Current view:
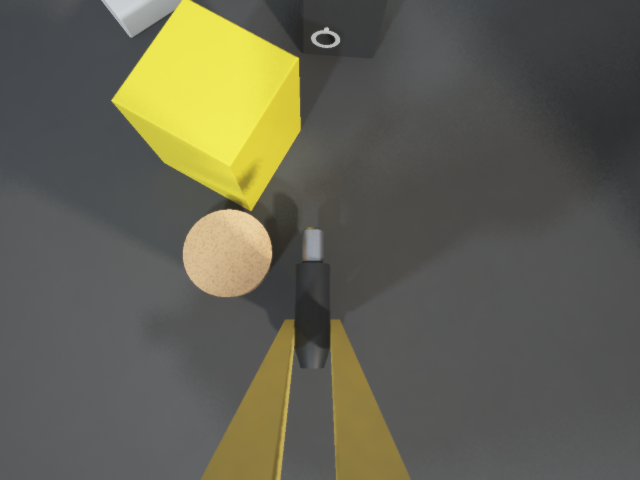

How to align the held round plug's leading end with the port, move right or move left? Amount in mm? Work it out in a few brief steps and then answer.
Leading end at (312, 228), port at (325, 39)
Gap along the axis ≈ 80.1 mm
Pushed straight in, it lands at (326, 37)
Its miss has a component of 0.4 px right
Scale that way ≈ 2.44 px/mm
Offset = 0.4 / 2.44 = 0.2 mm
Answer: left, 0.2 mm
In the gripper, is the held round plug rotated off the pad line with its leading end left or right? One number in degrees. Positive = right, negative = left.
0
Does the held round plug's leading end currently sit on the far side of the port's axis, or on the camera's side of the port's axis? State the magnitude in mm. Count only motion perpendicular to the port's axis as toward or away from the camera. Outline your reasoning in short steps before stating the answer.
Leading end at (312, 228), port at (325, 39)
Gap along the axis ≈ 80.1 mm
Pushed straight in, it lands at (326, 37)
Its miss has a component of 1.9 px towards the camera
Scale that way ≈ 1.46 px/mm
Offset = 1.9 / 1.46 = 1.3 mm
Answer: camera's side, 1.3 mm
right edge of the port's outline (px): (335, 40)
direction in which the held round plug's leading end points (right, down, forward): [0.00, -0.98, 0.20]
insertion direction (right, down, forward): [0.07, -0.98, 0.18]
